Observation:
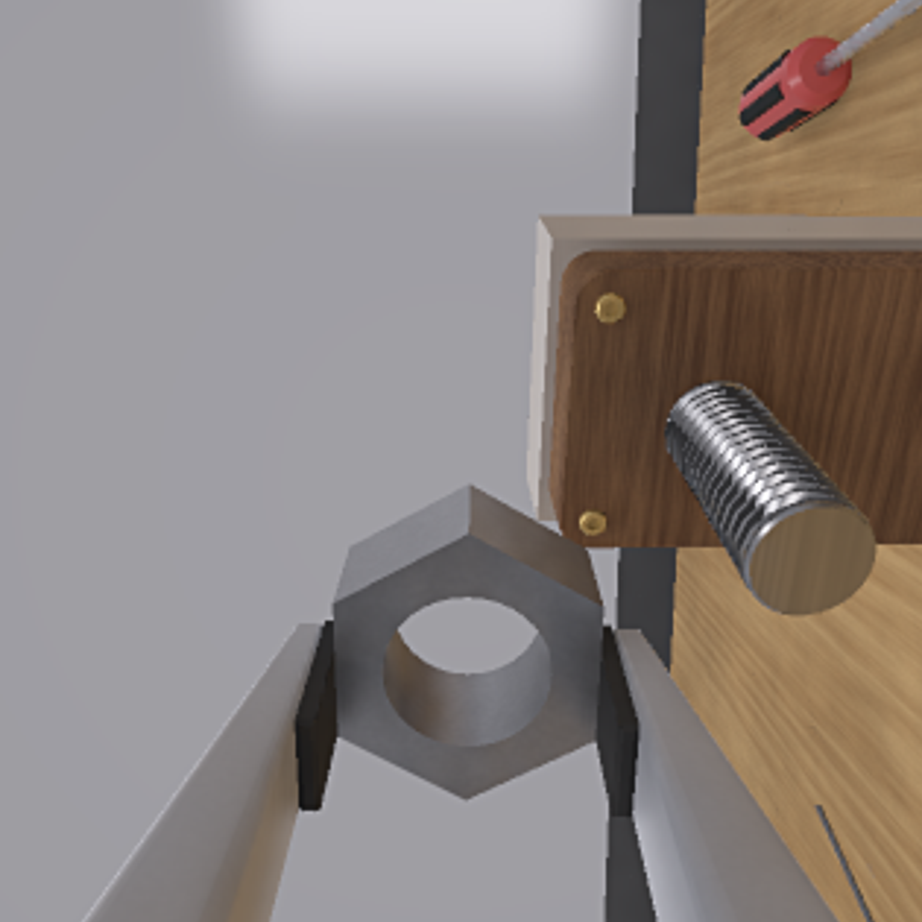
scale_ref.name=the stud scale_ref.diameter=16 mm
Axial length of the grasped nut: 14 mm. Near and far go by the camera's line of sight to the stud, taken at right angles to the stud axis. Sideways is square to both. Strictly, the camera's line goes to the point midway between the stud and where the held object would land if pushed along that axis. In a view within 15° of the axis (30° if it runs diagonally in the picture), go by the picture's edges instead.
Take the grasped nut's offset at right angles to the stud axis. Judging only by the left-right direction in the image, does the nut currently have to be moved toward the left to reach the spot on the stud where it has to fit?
No
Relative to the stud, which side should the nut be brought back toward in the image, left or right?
Right
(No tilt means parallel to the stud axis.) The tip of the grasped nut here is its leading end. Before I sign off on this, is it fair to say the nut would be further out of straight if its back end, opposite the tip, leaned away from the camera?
No
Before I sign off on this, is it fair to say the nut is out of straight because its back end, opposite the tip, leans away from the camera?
No
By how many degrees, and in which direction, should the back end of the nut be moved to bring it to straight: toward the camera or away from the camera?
7°, away from the camera
